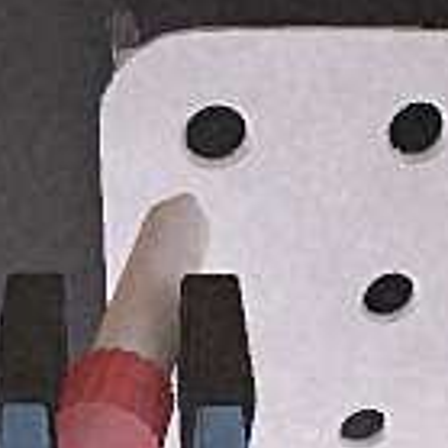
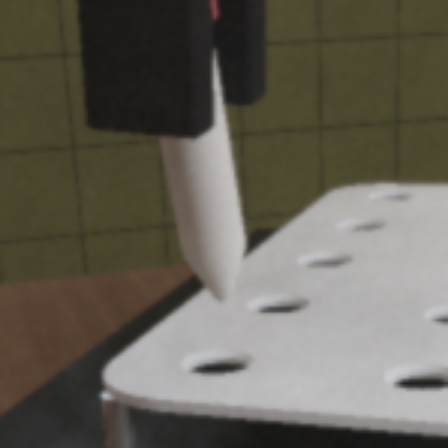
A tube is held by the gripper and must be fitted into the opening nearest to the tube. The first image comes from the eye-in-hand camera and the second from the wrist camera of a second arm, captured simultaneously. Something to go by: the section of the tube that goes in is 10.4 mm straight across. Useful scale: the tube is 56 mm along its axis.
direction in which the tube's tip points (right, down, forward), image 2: [0.12, 0.76, 0.64]
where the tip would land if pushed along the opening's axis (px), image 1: (176, 159)
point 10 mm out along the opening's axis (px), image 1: (226, 162)
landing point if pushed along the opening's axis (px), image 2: (227, 376)
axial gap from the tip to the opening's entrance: 0.0141 m
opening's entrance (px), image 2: (217, 361)
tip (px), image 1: (187, 199)
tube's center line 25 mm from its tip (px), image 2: (198, 159)
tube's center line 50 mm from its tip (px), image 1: (115, 410)
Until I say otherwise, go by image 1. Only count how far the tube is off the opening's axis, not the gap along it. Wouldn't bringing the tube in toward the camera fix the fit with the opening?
Yes
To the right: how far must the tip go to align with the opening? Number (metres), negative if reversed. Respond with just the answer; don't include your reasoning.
+0.0079
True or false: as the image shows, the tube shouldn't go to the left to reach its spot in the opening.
True
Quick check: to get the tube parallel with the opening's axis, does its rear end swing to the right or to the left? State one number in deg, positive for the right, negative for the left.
+16
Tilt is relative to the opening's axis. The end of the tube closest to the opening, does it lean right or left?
It leans right.
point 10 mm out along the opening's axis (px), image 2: (215, 307)
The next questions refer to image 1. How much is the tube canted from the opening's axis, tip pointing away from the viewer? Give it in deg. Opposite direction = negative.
+6
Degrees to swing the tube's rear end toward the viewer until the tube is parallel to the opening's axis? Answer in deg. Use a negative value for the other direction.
-6
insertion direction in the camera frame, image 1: [-0.08, -0.62, 0.78]
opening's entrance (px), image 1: (217, 136)
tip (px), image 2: (223, 297)
